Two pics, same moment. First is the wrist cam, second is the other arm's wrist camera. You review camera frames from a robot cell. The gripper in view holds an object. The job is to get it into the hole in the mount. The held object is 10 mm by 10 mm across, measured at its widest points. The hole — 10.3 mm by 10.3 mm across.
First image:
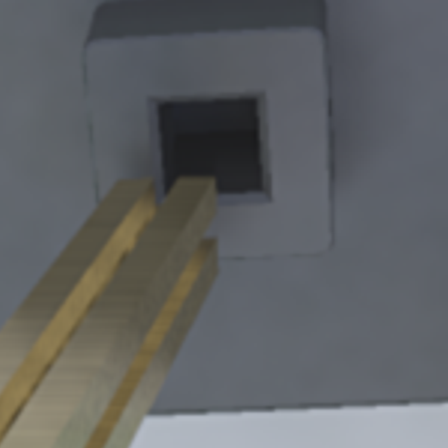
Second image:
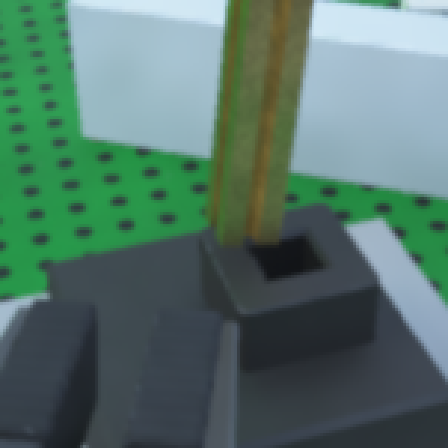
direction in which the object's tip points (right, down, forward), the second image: [-0.10, 0.82, 0.56]

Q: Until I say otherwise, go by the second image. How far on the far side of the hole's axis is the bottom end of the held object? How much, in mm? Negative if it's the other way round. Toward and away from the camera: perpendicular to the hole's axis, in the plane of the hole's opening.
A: 2.1

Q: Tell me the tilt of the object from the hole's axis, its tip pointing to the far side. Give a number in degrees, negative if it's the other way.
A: -7

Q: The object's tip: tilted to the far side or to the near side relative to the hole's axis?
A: near side
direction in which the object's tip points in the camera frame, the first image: [0.17, -0.36, 0.92]
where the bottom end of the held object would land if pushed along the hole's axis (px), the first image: (170, 213)
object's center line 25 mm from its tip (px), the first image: (128, 289)
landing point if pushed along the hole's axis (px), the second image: (241, 246)
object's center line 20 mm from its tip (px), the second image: (255, 118)
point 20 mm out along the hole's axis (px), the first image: (200, 225)
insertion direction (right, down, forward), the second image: [0.02, 0.75, 0.66]
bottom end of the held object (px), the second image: (241, 229)
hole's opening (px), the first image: (210, 151)
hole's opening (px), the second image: (287, 253)
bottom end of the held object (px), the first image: (168, 226)

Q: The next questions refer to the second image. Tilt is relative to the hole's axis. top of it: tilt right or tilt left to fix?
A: left

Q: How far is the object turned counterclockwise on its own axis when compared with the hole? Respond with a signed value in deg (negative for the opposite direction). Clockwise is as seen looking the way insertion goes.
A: -1
